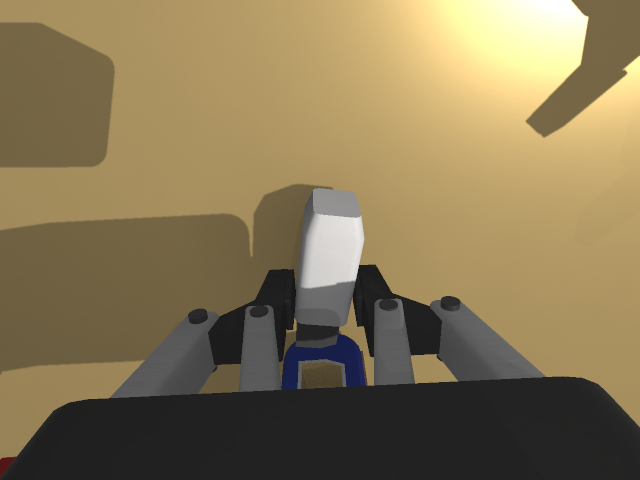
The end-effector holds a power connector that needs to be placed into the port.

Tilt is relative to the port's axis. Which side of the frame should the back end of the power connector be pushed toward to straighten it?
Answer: Left
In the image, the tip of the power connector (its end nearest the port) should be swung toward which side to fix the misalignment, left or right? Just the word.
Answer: right
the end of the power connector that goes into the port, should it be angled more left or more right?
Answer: right
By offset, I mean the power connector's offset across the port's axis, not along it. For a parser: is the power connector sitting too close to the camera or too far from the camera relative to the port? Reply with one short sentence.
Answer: It is too far from the camera.
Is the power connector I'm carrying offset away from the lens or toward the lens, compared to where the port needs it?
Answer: It's offset away from the lens.
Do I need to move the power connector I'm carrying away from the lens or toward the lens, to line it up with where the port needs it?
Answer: I need to move it toward the lens.
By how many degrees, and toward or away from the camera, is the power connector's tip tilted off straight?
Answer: 2 degrees, away from the camera.
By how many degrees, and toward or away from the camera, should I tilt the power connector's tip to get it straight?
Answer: 2 degrees, toward the camera.
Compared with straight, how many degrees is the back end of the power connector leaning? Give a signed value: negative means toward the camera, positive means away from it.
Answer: -2°
